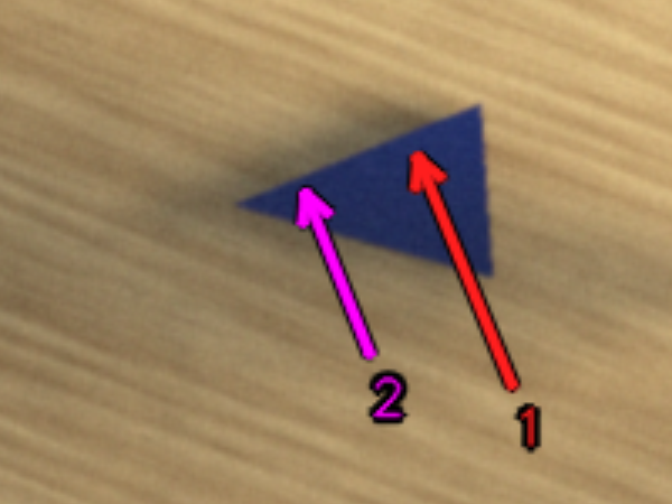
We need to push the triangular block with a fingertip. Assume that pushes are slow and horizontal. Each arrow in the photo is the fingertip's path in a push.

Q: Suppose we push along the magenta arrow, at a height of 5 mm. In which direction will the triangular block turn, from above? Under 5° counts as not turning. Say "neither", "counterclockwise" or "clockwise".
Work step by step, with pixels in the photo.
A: The push goes from (369, 353) to (305, 193).
In the photo, it goes mostly up.
The center of mass is at (402, 196).
The push's line passes left of the center of mass.
Pushing up, left of the center of mass, turns it clockwise.
Answer: clockwise
